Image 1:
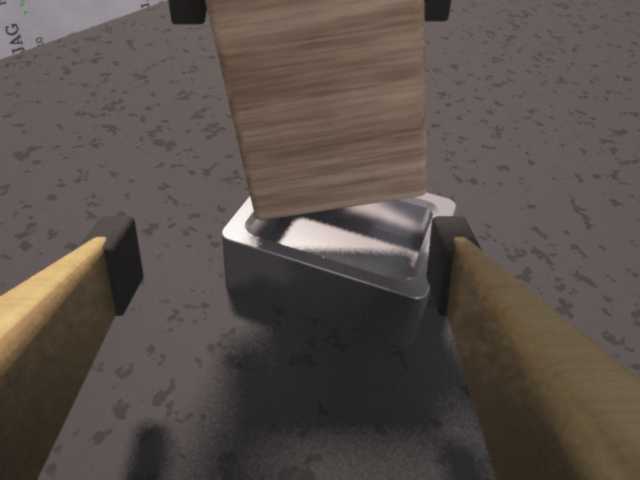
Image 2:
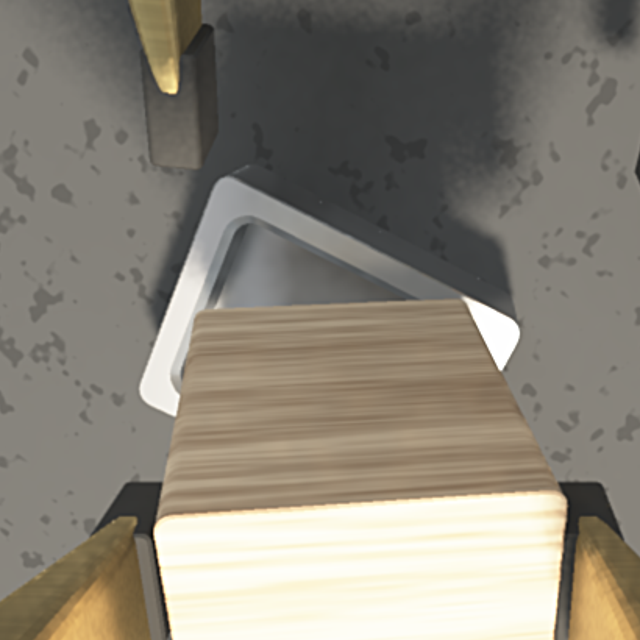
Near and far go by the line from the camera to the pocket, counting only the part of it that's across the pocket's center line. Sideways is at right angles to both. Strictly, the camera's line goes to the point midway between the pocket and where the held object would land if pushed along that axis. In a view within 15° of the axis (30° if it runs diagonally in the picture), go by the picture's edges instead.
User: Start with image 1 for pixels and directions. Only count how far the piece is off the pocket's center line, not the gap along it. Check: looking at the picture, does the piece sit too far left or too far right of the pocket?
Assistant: Too far left
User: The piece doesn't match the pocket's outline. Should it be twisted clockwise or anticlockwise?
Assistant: clockwise
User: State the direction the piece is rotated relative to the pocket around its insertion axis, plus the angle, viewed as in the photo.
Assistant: counterclockwise, 26°
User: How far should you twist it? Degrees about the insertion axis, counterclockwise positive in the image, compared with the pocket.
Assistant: -26
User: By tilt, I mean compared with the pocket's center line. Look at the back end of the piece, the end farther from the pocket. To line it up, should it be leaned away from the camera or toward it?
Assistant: Toward it
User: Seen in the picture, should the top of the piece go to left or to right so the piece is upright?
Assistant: right
